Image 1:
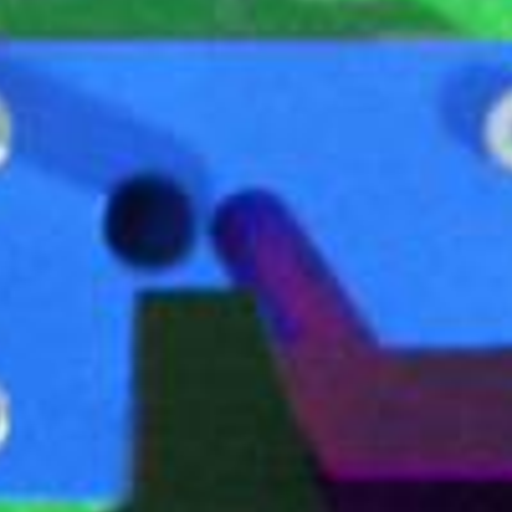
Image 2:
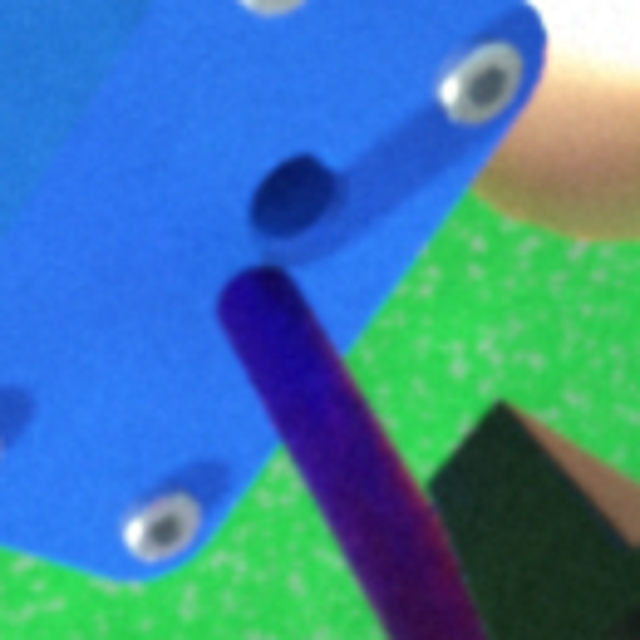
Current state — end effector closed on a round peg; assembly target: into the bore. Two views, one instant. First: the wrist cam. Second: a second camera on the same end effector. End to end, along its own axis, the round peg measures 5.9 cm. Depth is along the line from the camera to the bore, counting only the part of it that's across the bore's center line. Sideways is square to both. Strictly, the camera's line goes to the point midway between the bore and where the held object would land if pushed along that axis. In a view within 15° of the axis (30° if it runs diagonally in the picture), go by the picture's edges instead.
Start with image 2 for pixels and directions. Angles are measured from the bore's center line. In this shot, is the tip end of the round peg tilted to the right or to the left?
It's tilted to the right.

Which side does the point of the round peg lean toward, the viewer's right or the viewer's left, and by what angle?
The viewer's right, 7°

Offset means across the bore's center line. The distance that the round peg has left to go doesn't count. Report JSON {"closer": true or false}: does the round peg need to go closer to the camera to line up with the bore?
{"closer": true}

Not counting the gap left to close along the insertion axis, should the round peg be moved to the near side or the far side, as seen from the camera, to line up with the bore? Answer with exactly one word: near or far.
near

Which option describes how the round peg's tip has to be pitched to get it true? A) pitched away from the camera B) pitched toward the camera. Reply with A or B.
B

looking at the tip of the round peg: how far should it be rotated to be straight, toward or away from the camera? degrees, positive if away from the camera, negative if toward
-12°

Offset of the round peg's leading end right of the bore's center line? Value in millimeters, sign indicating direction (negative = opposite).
-6

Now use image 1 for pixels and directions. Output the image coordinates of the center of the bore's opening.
[148, 223]

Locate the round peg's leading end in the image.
[251, 229]

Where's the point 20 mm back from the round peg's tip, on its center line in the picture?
[315, 334]

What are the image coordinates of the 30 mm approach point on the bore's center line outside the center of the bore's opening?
[198, 253]

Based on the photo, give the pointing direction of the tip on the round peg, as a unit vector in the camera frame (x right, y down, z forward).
[0.00, -0.37, 0.93]

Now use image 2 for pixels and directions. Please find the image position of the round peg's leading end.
[257, 303]

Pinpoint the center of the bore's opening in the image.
[297, 201]

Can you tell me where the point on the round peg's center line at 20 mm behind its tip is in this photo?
[356, 477]

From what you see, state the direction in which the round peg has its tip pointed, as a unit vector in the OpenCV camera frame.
[-0.16, -0.61, 0.78]

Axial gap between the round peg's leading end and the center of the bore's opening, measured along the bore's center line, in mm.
3 mm

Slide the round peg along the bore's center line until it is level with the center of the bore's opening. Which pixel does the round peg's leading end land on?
[238, 282]

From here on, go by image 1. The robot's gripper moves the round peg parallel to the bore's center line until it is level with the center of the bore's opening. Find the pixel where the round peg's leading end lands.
[246, 227]
